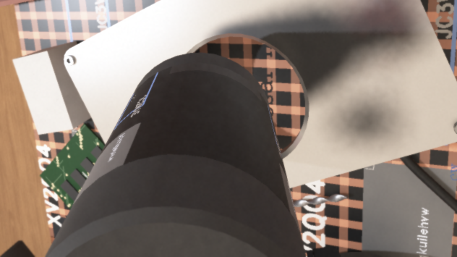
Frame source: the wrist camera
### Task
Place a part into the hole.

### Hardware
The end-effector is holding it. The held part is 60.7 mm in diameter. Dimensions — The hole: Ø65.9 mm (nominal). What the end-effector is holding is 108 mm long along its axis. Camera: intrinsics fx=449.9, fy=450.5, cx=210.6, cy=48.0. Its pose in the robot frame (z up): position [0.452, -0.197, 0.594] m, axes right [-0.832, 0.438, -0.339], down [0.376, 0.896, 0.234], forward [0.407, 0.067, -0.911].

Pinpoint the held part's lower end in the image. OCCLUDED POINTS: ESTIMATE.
(199, 119)
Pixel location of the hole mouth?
(236, 103)
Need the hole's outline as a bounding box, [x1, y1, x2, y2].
[175, 37, 304, 165]
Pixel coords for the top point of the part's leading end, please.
(199, 55)
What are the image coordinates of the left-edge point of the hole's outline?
(175, 95)
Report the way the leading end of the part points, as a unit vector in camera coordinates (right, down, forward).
[0.03, -0.27, 0.96]
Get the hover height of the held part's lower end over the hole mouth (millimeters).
30.3
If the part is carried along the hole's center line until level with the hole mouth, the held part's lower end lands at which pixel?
(222, 95)
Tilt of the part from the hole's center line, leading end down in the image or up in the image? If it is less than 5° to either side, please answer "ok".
ok
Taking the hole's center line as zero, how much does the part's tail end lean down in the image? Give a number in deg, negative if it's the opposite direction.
+1
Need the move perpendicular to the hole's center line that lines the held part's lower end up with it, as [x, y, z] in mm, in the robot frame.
[-5.2, 6.2, 0.0]
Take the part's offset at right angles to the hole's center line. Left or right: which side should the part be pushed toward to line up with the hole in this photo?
right
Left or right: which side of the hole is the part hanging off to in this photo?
left
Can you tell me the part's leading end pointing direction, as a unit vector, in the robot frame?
[0.27, -0.16, -0.95]
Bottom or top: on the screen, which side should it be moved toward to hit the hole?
bottom
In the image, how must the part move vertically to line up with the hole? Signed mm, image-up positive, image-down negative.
-3.0 mm
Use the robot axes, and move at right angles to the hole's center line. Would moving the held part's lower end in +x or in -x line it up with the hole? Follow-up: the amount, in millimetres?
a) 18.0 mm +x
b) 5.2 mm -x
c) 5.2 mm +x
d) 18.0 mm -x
b
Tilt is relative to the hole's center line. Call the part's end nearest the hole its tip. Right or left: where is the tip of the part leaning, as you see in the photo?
left
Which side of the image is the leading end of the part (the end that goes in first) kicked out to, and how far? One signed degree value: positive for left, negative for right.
18°
